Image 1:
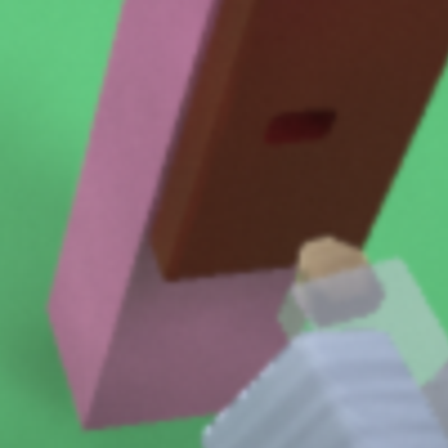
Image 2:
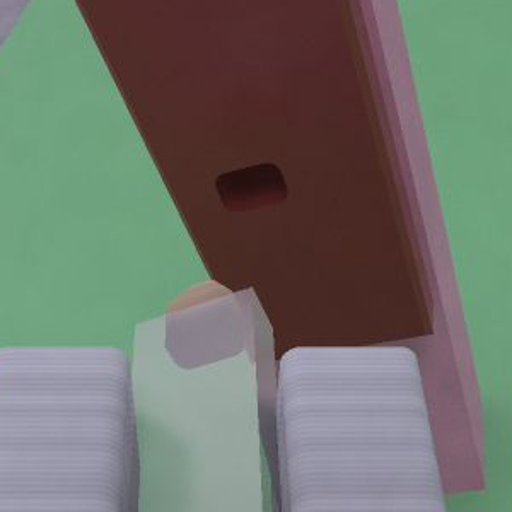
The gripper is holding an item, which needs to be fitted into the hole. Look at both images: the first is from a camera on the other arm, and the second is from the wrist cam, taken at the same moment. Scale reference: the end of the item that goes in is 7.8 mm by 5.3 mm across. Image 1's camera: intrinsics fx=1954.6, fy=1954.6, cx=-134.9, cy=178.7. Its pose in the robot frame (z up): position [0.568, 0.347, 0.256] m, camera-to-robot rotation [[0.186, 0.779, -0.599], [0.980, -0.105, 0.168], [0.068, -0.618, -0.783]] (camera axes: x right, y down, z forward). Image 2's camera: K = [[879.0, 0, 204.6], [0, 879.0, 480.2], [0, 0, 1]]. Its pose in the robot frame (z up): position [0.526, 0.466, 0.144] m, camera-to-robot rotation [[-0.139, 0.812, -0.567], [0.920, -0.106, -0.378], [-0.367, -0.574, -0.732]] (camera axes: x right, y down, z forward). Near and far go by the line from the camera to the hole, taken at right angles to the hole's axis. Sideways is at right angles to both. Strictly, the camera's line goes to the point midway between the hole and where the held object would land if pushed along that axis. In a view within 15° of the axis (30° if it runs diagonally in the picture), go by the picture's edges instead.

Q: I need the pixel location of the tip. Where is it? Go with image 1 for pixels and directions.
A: [315, 245]

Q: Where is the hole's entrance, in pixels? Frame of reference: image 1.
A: [300, 126]

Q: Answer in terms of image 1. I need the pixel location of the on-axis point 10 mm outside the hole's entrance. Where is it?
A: [328, 194]

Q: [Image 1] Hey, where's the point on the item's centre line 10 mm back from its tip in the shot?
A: [356, 319]

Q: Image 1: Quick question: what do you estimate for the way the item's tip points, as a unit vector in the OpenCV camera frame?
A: [-0.32, -0.78, 0.54]

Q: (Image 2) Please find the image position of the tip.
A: [204, 290]

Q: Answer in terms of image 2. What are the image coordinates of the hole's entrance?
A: [251, 188]

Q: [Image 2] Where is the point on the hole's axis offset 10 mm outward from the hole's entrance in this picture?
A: [241, 243]

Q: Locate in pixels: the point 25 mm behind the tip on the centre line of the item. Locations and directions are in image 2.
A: [204, 470]

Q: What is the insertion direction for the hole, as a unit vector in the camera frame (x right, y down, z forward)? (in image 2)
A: [0.14, -0.81, 0.57]

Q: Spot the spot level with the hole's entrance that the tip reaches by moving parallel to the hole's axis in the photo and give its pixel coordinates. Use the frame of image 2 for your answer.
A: [223, 196]

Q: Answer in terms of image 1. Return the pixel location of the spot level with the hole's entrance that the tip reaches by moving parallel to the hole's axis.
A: [269, 131]

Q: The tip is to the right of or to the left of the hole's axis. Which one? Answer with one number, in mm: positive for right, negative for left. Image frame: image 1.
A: -3.4

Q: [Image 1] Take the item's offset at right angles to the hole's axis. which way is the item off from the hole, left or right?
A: left

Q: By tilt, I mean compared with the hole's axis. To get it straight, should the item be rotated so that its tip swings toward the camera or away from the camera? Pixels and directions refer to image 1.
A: Away from the camera

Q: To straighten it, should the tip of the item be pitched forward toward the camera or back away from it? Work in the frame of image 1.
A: The tip should be pitched back away from the camera.

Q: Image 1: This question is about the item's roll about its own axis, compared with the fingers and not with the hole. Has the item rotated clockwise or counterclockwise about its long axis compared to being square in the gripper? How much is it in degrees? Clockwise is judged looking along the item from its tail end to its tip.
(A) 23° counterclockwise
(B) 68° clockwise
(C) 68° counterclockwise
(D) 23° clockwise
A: A

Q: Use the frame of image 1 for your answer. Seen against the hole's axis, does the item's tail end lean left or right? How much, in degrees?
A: Right, 6°

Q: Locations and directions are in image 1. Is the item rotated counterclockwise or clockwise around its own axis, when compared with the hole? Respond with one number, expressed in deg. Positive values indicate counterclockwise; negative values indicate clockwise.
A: 2

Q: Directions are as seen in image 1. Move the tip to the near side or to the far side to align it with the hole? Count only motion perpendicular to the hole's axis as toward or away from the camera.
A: Far side

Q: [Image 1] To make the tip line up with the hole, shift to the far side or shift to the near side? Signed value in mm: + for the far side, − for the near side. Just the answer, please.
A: 1.5

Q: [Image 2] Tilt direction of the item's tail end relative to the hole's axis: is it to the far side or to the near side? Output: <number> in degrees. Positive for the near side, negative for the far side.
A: 2
